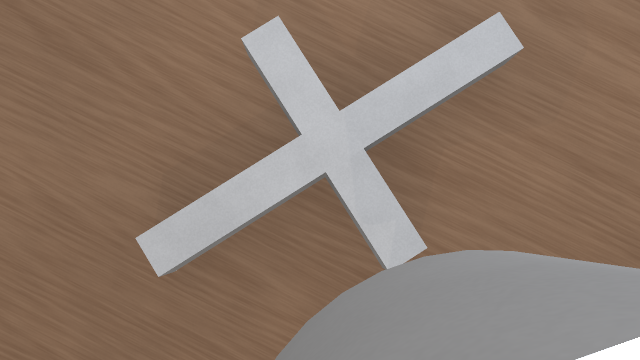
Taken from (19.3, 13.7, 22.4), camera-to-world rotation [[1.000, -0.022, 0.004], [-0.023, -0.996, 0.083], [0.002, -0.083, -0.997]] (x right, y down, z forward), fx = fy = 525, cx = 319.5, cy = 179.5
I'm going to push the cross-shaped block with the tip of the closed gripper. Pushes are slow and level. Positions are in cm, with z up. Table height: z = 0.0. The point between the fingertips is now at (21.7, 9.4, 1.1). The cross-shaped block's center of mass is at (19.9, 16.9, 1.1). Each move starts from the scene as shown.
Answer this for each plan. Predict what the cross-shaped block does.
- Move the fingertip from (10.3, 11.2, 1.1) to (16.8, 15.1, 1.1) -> It slides along with almost no turn.
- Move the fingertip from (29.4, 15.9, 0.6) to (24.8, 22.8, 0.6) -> It slides, and turns counterclockwise by about 20° (seen from above).
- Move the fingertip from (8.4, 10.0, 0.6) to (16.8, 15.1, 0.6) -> It slides along with almost no turn.
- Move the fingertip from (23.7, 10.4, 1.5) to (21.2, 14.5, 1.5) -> It slides along with almost no turn.
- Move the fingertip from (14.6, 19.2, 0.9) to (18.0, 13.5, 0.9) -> It slides, and turns counterclockwise by about 20° (seen from above).
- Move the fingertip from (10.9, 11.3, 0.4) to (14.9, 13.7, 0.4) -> It slides along with almost no turn.
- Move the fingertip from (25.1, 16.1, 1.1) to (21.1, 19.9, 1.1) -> It slides, and turns counterclockwise by about 20° (seen from above).
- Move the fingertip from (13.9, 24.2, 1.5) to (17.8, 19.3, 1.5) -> It slides along with almost no turn.
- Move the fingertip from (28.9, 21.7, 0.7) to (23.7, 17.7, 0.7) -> It slides, and turns clockwise by about 10° (seen from above).
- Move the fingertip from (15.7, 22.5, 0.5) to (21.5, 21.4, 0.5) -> It slides, and turns clockwise by about 20° (seen from above).
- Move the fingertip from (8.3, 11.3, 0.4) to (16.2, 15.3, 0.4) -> It slides along with almost no turn.
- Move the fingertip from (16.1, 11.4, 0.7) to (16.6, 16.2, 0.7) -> It slides, and turns clockwise by about 15° (seen from above).
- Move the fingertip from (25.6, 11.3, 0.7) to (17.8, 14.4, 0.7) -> It slides, and turns clockwise by about 35° (seen from above).
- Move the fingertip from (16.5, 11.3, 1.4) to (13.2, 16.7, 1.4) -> It slides, and turns clockwise by about 30° (seen from above).
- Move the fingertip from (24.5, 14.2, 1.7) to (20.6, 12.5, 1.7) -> It slides, and turns clockwise by about 20° (seen from above).
